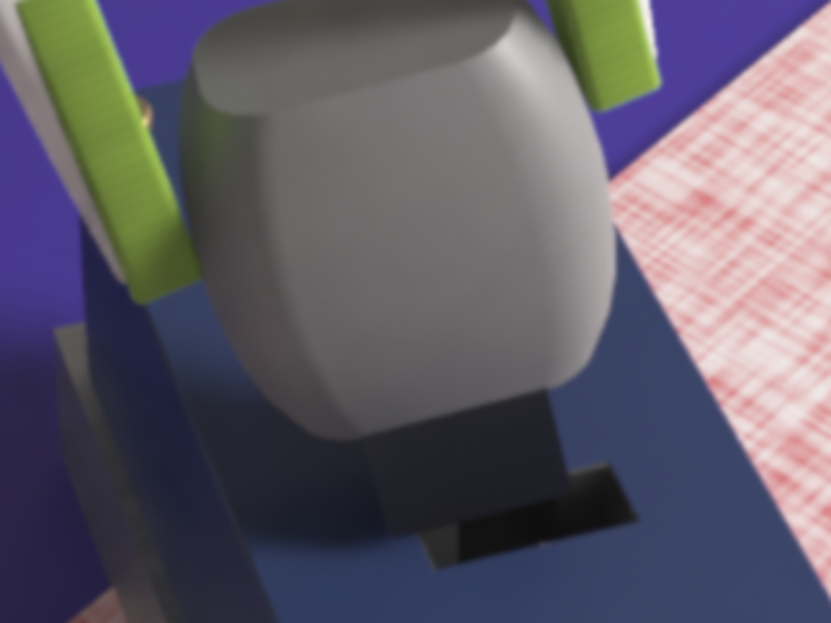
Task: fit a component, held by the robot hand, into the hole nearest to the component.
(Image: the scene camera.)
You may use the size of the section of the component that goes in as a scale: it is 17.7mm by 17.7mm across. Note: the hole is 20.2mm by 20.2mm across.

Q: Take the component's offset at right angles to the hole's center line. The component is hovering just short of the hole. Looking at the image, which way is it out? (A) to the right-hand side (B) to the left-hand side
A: B

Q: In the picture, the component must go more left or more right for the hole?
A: More right

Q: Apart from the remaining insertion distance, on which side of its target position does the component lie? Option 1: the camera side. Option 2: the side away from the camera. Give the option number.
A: 1

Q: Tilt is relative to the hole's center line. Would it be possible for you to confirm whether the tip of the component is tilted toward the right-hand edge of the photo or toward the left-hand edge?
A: It is tilted toward the right-hand edge.

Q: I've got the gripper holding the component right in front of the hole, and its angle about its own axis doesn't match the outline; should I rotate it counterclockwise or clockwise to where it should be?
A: Rotate it 9° counterclockwise.

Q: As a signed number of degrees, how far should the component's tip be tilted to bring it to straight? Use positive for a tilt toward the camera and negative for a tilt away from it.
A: -5°

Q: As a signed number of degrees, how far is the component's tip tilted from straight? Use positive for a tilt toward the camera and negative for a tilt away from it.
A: +5°
